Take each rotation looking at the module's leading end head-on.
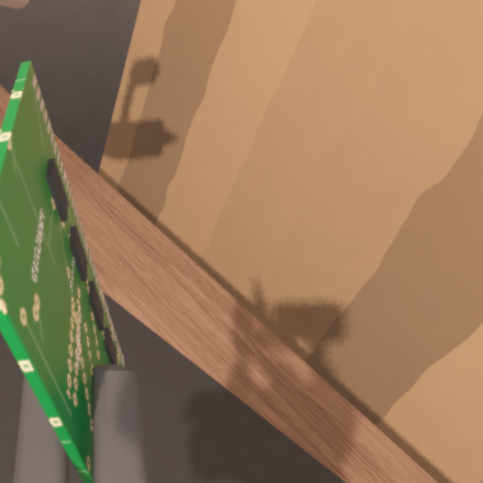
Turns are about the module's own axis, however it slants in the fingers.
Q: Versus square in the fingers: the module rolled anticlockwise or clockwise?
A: Clockwise
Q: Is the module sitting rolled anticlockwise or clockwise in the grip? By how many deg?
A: Clockwise, 14°
